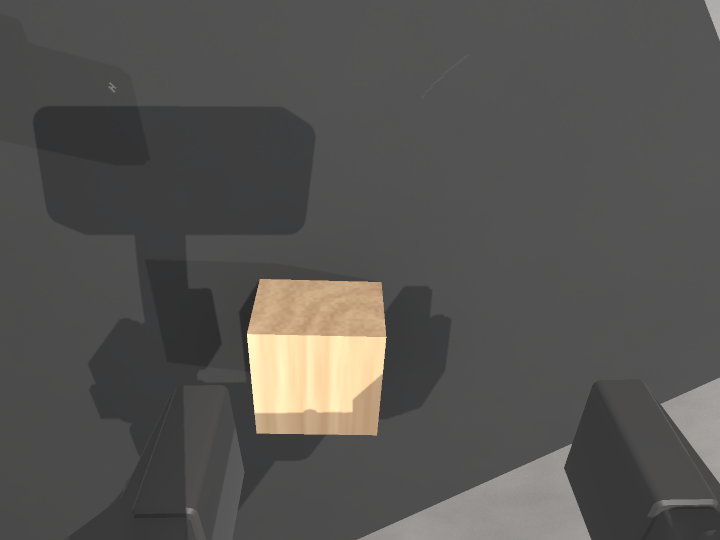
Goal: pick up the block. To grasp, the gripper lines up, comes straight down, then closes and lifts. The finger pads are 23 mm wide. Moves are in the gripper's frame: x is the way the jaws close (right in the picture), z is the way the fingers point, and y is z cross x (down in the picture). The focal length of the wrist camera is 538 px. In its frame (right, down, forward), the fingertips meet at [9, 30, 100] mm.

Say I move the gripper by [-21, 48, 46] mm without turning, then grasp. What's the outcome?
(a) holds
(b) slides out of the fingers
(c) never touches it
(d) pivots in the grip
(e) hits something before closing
c

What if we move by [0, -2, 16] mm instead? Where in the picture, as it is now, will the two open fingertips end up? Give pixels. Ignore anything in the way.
[249, 364] and [552, 360]

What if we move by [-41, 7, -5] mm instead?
[13, 484] and [356, 479]
